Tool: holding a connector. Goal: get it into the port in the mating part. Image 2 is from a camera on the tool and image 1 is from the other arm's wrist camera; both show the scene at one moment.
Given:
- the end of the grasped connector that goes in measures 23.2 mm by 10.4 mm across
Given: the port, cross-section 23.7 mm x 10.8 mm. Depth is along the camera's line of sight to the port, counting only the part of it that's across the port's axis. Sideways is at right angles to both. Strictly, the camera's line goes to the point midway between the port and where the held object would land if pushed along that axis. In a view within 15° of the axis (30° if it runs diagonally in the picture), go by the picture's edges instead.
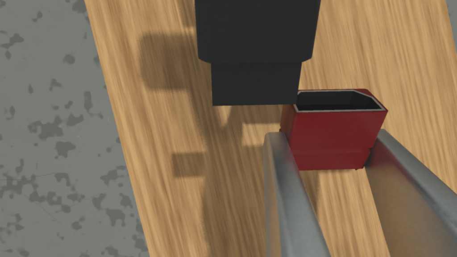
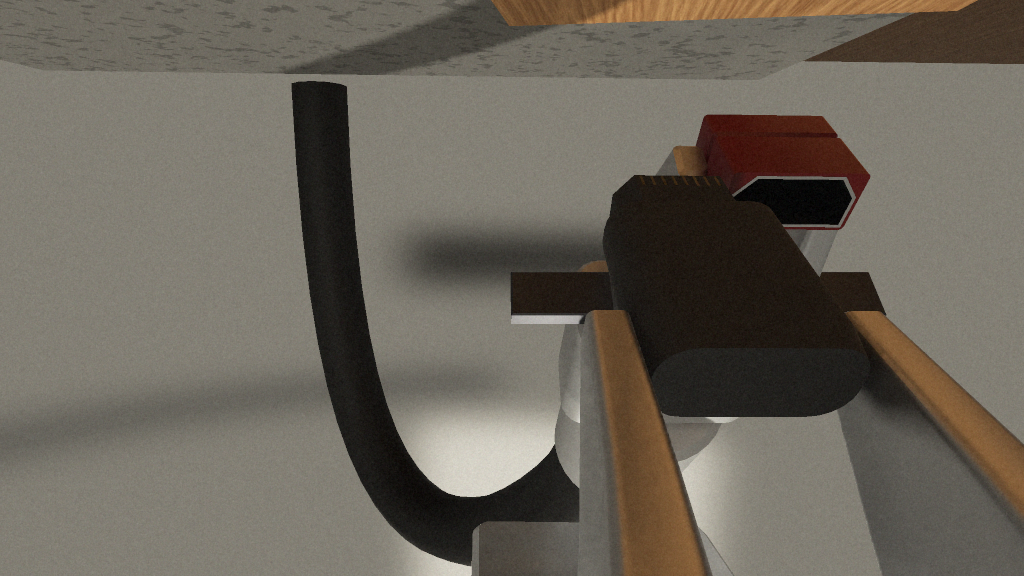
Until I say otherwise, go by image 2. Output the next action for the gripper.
Swing the connector's rear end 3.5° left and 5.2° away from the camera, pivoting on its leading end. Shift the connector 19.1 mm right and 14.5 mm away from the camera. Then push it straight in.
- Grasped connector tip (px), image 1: (252, 97)
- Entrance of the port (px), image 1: (333, 100)
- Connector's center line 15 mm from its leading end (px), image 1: (254, 45)
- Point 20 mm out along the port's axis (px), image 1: (353, 30)
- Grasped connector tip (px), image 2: (671, 199)
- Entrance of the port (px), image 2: (790, 202)
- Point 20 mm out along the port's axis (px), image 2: (832, 272)
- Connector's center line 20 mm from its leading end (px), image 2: (699, 259)
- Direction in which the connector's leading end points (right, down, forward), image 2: [-0.02, -0.62, 0.78]
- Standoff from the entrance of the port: 0.7 mm
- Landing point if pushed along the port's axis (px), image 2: (670, 197)
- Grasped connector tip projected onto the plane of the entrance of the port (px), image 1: (252, 100)

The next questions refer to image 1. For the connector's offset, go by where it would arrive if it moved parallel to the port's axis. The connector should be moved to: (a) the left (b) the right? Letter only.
b

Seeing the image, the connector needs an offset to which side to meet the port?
The right
